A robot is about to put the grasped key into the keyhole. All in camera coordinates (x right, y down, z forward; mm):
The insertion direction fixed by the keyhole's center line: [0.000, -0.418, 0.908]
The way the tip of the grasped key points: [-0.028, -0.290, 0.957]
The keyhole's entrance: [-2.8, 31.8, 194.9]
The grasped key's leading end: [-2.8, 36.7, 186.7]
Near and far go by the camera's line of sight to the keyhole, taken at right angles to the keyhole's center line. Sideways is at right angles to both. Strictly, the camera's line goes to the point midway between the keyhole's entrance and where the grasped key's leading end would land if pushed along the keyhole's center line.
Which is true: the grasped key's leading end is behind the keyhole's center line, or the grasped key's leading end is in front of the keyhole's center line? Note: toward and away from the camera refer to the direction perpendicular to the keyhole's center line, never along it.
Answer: behind
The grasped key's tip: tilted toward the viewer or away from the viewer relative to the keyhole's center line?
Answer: away
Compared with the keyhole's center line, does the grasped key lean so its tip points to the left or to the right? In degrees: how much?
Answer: left, 1°
